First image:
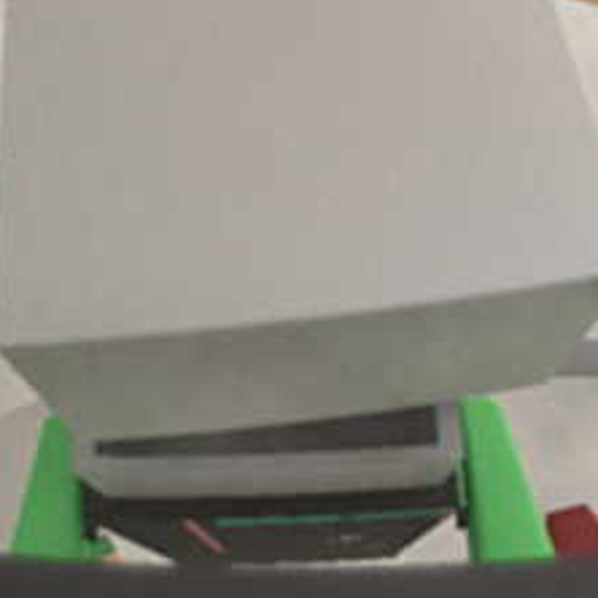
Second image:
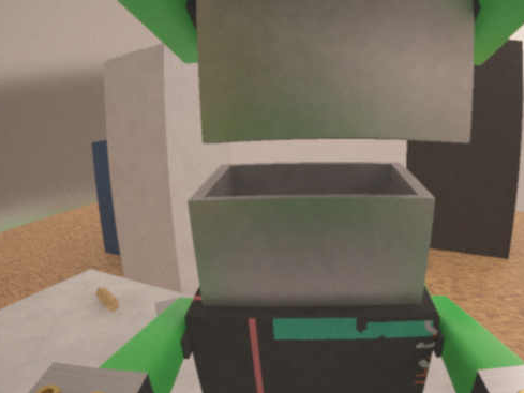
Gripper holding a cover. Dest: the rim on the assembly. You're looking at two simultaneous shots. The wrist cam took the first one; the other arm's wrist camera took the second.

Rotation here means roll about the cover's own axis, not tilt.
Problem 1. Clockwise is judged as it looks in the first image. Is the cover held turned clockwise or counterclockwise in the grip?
counterclockwise
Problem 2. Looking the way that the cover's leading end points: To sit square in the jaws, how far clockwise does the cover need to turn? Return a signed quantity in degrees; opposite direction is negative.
+7
